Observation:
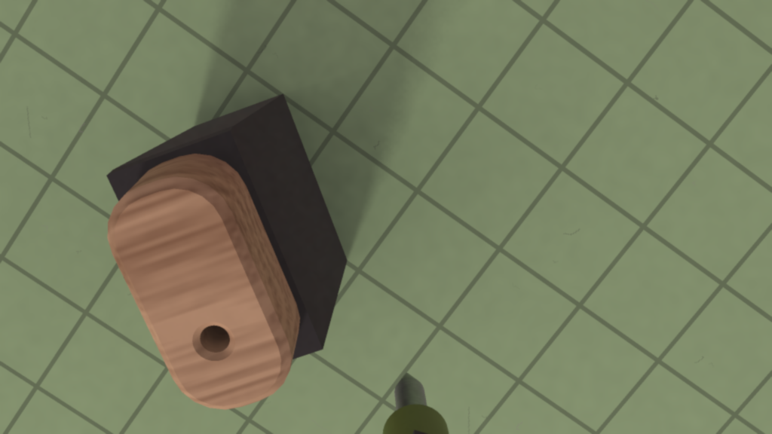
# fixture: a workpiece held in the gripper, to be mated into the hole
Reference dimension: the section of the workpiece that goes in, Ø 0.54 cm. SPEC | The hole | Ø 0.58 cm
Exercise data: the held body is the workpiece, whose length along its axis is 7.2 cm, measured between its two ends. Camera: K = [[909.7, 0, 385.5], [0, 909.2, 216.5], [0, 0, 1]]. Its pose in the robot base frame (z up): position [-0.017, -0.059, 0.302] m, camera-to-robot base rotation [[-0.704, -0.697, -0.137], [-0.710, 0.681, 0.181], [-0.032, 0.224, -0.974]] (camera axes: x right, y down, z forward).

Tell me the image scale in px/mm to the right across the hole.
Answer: 5.3
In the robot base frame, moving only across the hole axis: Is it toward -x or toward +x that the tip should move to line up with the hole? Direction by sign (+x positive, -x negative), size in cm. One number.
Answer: +2.97
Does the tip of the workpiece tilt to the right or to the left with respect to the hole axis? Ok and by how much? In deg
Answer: left, 1°
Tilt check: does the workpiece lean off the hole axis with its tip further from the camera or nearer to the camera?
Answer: further
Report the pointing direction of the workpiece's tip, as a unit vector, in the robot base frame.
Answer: [0.04, 0.05, -1.00]
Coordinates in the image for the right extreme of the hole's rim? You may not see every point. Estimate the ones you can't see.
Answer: [228, 344]
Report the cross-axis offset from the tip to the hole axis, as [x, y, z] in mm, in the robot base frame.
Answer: [29.7, 22.4, 1.5]
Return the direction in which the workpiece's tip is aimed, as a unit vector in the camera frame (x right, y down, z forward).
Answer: [-0.03, -0.22, 0.98]
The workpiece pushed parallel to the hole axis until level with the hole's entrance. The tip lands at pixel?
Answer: [406, 367]
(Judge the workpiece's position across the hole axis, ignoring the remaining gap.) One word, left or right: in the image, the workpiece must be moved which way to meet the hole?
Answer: left
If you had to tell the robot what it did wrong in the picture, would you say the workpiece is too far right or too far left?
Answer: I'd say it's too far right.
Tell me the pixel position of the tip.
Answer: [406, 374]
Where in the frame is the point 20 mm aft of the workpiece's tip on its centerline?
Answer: [413, 420]
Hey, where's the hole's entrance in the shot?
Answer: [213, 341]
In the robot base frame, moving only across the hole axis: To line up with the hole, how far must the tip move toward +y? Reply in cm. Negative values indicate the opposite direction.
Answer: +2.24
